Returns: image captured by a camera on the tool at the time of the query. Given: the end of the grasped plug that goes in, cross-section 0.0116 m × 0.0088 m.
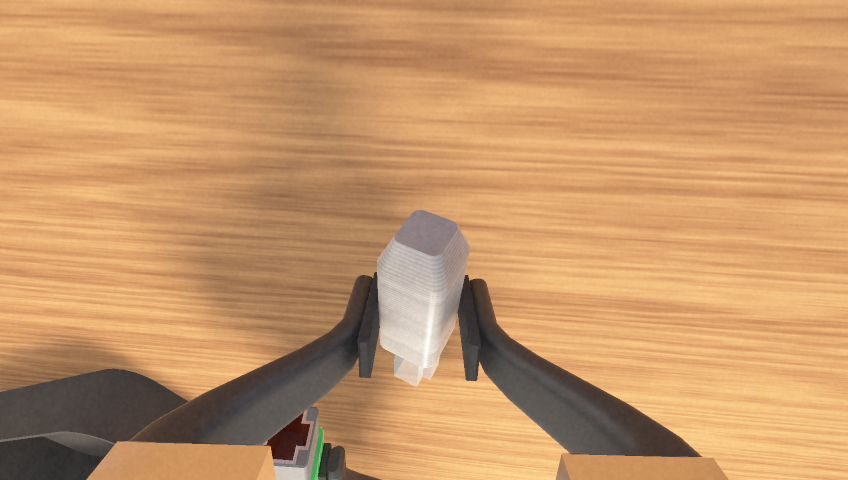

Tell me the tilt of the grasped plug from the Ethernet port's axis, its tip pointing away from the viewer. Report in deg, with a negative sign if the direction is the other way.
1.3
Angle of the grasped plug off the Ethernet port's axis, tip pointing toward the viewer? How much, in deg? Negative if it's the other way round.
-1.3
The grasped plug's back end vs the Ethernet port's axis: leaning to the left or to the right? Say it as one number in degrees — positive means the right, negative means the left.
-6.7
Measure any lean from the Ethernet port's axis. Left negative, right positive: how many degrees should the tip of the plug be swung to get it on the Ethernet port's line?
-6.7°
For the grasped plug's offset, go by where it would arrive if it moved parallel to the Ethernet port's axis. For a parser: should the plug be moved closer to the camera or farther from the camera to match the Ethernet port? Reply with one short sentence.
It should be moved closer to the camera.
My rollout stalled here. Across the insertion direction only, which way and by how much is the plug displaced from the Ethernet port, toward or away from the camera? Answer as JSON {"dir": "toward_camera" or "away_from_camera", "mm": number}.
{"dir": "away_from_camera", "mm": 16.2}
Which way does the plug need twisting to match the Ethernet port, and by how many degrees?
Counterclockwise, 25.2°
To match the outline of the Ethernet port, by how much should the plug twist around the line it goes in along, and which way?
Anticlockwise, 25.2°.
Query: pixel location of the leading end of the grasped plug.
(415, 363)
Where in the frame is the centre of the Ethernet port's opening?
(284, 433)
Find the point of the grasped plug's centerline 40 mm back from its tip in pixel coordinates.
(423, 264)
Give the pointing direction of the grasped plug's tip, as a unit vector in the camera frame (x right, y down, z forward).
[-0.06, 0.70, 0.71]
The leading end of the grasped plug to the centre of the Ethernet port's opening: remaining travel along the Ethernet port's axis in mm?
9.2 mm
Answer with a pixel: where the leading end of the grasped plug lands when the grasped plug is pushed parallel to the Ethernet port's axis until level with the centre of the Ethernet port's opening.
(410, 380)
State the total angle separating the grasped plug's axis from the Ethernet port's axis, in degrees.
6.9°
